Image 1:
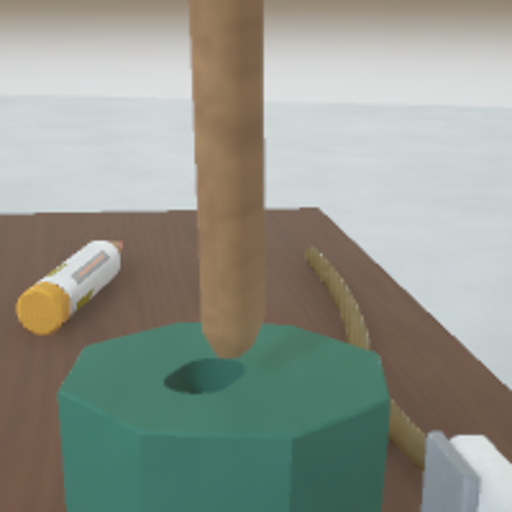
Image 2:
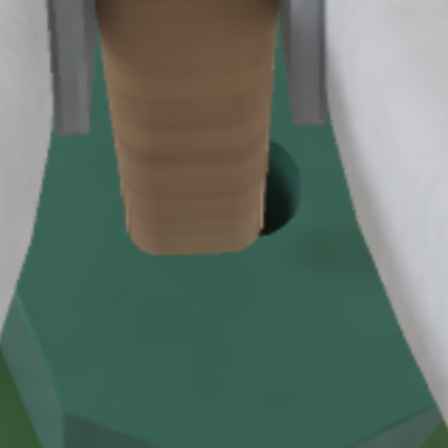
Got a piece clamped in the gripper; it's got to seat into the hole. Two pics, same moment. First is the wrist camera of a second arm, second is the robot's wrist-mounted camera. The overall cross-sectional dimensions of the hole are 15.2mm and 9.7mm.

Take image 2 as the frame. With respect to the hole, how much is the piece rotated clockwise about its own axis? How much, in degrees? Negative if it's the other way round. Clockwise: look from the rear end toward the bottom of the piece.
0
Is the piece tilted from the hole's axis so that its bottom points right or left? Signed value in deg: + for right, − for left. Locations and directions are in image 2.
4
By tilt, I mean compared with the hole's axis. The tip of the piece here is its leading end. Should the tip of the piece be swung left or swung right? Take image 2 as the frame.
It should be swung left.
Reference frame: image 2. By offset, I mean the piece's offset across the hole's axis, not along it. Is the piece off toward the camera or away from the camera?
toward the camera
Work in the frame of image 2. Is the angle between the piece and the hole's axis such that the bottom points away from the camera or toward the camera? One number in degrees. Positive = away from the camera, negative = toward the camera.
1
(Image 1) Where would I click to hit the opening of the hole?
(205, 375)
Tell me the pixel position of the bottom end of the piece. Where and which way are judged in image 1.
(234, 349)
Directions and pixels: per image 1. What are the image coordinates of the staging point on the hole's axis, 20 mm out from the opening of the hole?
(205, 236)
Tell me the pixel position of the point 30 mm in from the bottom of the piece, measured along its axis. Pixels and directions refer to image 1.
(229, 120)
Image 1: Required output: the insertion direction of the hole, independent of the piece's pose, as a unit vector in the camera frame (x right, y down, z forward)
[0.00, 0.90, 0.44]
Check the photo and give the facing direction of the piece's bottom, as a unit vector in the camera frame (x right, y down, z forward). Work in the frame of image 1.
[0.03, 0.87, 0.50]
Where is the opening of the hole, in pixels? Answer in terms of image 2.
(220, 187)
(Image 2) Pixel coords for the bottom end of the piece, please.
(195, 232)
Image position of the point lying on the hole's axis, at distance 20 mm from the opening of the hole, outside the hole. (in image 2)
(237, 110)
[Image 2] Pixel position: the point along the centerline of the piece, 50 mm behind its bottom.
(187, 4)
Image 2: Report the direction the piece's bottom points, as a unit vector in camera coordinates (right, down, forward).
[-0.04, 0.45, 0.89]
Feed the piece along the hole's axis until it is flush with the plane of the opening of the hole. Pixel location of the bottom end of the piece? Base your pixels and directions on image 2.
(191, 251)
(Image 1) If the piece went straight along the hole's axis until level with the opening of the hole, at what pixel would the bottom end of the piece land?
(234, 388)
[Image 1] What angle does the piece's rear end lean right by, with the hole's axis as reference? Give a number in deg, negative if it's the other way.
-2
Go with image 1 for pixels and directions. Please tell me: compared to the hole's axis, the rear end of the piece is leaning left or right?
Left
